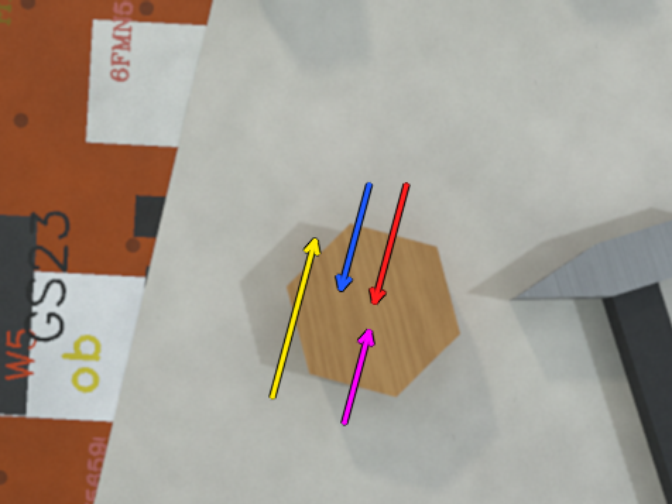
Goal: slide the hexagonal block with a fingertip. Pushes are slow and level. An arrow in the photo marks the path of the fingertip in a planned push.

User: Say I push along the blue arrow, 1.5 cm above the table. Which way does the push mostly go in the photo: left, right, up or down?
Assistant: down

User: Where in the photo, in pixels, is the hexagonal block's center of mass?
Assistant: (374, 311)

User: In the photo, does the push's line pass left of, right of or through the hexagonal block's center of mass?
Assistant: Left of it

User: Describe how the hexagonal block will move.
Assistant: It slides, and turns counterclockwise by about 25° (seen from above).
